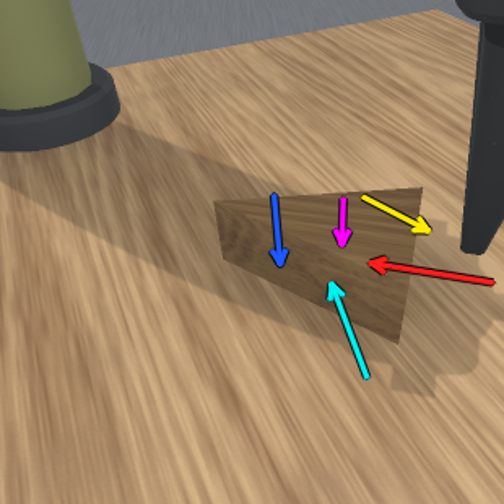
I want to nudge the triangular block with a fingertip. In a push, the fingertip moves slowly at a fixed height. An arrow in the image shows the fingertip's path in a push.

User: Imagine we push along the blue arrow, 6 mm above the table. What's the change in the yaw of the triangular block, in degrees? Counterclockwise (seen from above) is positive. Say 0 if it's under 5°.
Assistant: 30
